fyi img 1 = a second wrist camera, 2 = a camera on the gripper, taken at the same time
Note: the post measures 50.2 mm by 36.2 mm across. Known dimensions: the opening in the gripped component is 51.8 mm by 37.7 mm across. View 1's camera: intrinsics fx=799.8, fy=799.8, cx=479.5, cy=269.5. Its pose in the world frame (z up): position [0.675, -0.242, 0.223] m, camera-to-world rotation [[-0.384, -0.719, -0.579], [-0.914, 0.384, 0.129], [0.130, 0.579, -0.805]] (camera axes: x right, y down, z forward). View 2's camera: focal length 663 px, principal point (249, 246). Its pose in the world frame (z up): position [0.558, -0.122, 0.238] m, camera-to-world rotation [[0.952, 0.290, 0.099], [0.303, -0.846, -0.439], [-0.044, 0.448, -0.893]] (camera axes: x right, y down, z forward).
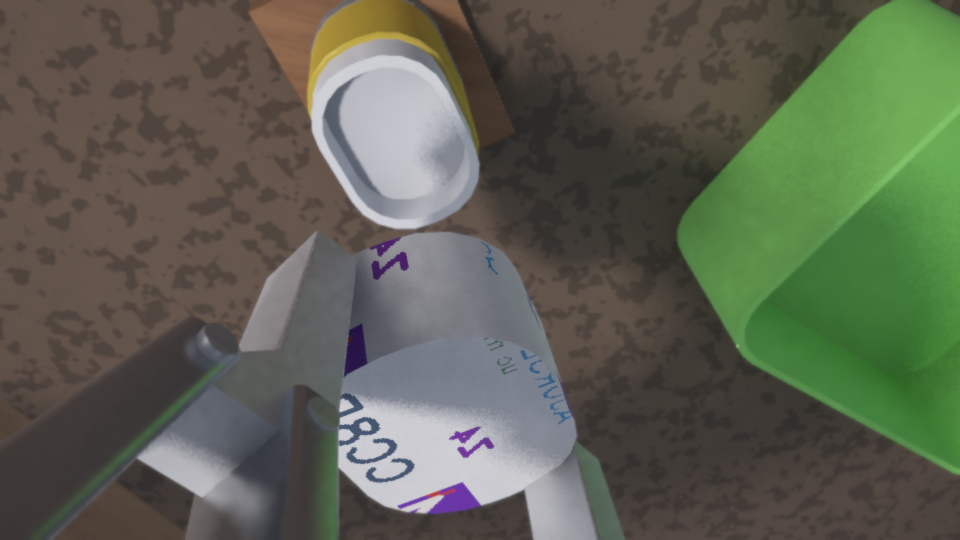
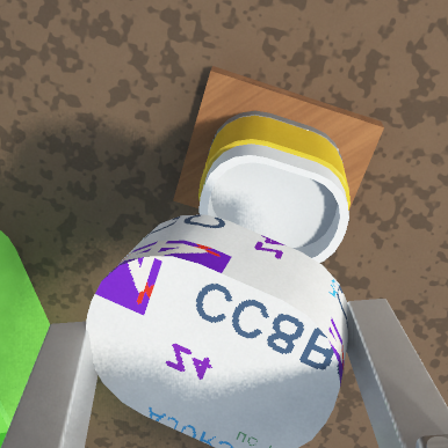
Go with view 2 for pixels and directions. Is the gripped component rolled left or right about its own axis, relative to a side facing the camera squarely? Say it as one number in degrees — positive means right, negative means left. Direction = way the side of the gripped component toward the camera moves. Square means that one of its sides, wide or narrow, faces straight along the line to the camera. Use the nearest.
-4.1

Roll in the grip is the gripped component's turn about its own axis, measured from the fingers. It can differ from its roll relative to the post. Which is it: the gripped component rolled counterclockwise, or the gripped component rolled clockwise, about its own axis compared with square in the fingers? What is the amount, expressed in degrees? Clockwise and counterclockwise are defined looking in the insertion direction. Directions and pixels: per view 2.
clockwise, 22.8°

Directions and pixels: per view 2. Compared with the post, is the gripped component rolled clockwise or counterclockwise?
clockwise

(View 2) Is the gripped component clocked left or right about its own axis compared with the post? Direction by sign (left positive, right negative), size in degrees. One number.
-1.9

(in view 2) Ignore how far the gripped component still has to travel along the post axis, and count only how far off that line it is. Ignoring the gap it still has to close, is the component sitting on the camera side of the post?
Yes

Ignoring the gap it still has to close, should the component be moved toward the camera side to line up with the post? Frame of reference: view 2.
No

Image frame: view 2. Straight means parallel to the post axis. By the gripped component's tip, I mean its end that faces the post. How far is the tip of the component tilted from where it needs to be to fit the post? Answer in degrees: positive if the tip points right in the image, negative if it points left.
+10.5°

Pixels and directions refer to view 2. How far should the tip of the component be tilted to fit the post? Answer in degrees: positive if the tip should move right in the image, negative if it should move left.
-10.5°

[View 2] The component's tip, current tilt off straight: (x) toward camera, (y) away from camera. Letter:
y
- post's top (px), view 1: (398, 148)
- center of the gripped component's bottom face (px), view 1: (431, 332)
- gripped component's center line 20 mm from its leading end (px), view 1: (448, 414)
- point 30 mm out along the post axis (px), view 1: (404, 207)
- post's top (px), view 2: (273, 214)
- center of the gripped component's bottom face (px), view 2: (235, 307)
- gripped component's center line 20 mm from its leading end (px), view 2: (214, 350)
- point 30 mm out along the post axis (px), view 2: (272, 255)
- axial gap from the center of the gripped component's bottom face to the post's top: 65 mm
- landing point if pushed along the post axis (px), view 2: (247, 204)
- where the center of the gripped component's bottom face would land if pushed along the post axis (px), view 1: (411, 177)
